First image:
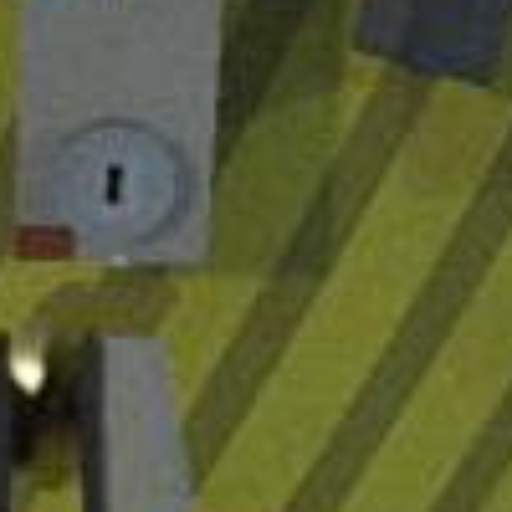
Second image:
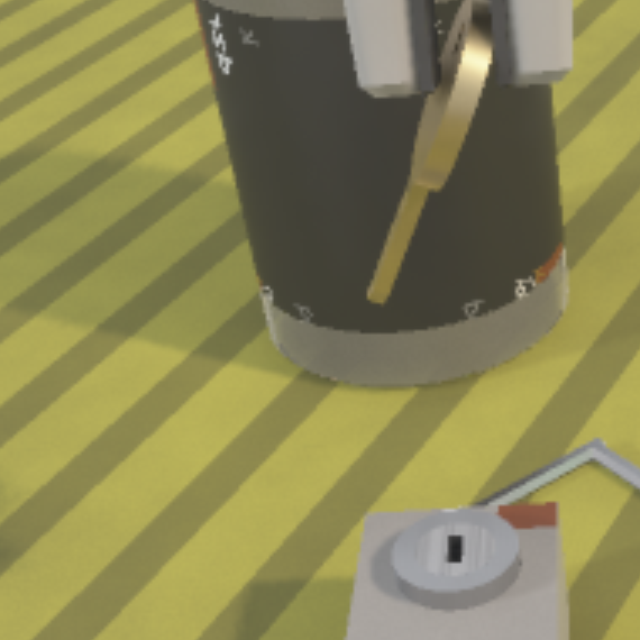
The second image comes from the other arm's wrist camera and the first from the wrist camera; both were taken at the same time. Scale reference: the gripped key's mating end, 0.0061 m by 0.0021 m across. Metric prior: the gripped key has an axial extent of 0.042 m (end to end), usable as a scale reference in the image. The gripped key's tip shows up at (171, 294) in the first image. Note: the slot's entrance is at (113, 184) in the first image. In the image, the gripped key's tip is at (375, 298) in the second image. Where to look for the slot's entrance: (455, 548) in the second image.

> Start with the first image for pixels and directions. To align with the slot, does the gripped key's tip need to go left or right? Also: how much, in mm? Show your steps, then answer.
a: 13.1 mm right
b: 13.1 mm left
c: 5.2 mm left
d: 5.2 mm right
Tip at (171, 294), slot at (113, 184)
Gap along the axis ≈ 43.4 mm
Pushed straight in, it lands at (147, 183)
Its miss has a component of 33.6 px right
Scale that way ≈ 6.51 px/mm
Offset = 33.6 / 6.51 = 5.2 mm
Answer: c
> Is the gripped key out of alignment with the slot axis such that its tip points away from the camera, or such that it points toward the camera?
Away
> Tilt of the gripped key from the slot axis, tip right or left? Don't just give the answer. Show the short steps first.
Tip at (171, 294)
30 mm back along its center line: (68, 384)
If it were straight, that would be at (194, 404)
The difference has a component of 121.2 px left
At about 9.42 px/mm, that's 121.2 / 9.42 = 12.9 mm
Its tail end leans asin(12.9 / 30) = 25° that way, so its tip points right
Answer: Right
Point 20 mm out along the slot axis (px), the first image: (120, 230)
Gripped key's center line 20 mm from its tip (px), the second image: (424, 168)
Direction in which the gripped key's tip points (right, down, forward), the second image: [-0.38, 0.71, 0.60]
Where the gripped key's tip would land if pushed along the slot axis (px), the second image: (420, 552)
